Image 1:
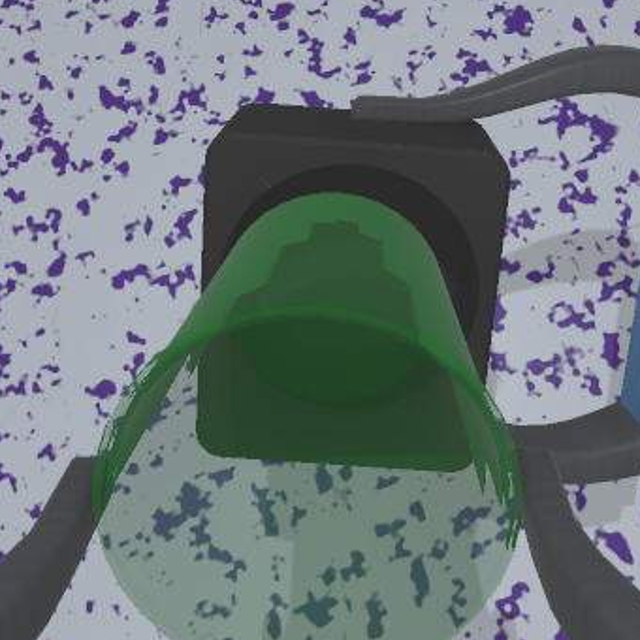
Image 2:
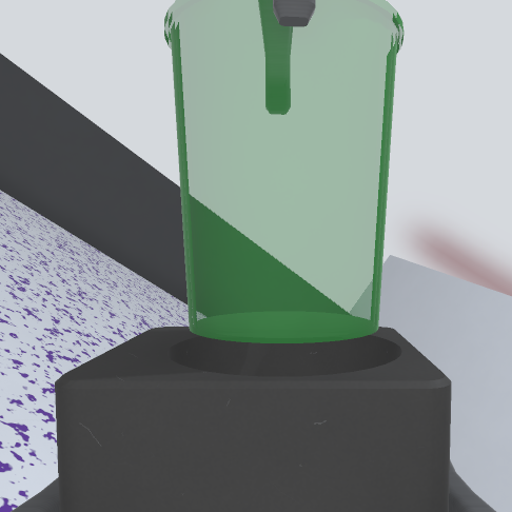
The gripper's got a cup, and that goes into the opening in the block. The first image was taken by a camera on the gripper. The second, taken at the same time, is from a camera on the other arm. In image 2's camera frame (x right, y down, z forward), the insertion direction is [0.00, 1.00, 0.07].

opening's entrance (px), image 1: (349, 291)
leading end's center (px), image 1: (332, 300)
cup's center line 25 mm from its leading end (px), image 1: (326, 349)
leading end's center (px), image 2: (284, 325)
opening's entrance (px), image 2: (285, 346)
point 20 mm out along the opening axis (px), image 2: (285, 270)
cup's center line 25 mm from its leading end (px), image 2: (284, 232)
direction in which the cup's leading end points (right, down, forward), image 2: [0.00, 1.00, 0.07]
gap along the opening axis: 5.0 mm
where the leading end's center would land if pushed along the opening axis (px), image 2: (284, 344)
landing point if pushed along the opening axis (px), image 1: (333, 291)
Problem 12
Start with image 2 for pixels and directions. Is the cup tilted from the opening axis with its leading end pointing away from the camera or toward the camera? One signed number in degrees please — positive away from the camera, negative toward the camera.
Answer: 0
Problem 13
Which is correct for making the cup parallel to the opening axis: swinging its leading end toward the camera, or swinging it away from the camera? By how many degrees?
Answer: 0°
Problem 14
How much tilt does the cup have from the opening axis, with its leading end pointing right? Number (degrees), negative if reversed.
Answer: 0
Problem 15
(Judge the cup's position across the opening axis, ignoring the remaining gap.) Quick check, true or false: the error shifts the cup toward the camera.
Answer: False
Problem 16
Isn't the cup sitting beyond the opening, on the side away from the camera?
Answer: Yes
